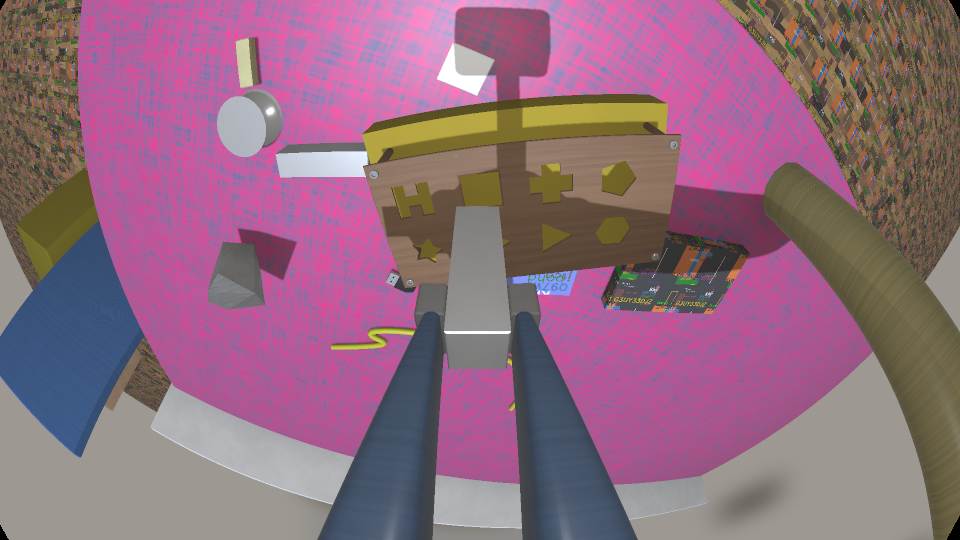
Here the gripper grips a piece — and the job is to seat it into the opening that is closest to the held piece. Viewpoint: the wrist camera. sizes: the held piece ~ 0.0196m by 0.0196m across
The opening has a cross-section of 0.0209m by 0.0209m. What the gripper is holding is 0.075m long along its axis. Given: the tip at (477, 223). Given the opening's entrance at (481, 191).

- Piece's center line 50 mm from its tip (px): (477, 297)
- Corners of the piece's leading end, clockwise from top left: (457, 206), (497, 206), (496, 239), (458, 239)
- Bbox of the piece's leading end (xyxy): [457, 206, 497, 239]
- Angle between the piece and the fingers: 0°
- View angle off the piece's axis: 32°
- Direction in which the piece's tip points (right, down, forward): [0.00, -0.63, 0.77]
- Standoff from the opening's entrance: 29 mm
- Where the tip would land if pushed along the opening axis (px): (478, 195)
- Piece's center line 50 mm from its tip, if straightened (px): (476, 296)
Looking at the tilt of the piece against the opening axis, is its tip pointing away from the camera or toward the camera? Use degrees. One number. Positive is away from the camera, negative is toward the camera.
0
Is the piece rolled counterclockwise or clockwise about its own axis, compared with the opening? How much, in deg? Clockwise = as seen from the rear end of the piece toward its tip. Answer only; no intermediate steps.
Clockwise, 8°
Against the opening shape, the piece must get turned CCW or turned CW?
CCW
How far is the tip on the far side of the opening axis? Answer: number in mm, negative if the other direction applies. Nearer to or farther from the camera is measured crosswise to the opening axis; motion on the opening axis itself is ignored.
2
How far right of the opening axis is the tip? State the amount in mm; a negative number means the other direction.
-2
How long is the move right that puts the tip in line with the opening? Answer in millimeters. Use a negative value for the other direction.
2
